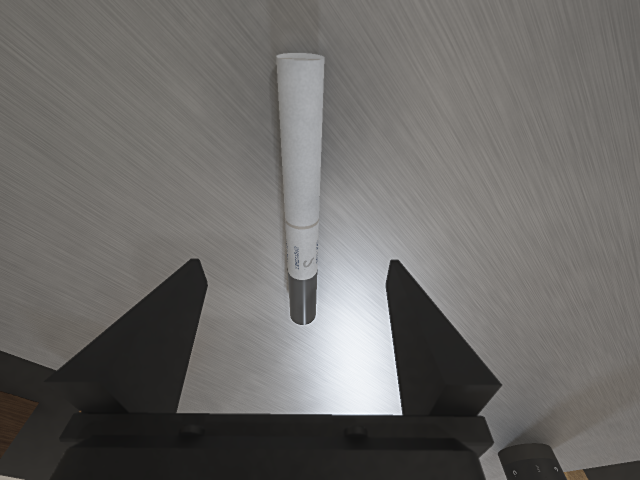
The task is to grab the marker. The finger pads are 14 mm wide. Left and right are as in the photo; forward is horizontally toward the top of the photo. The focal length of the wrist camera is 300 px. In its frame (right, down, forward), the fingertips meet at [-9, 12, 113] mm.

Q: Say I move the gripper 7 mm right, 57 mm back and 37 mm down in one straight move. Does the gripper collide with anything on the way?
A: No

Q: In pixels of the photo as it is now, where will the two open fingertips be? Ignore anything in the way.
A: [257, 294] and [375, 294]

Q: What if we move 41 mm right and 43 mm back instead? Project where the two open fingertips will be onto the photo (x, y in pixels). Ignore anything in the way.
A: [314, 336] and [463, 337]

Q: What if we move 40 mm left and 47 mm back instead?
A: [143, 341] and [288, 342]

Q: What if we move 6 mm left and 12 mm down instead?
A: [197, 250] and [367, 250]

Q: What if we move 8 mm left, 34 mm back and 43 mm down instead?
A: [228, 258] and [352, 259]

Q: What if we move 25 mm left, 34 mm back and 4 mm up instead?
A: [162, 332] and [320, 333]

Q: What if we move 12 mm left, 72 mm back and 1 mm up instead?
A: [213, 368] and [344, 369]

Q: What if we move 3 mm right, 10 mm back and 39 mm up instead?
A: [180, 390] and [415, 392]
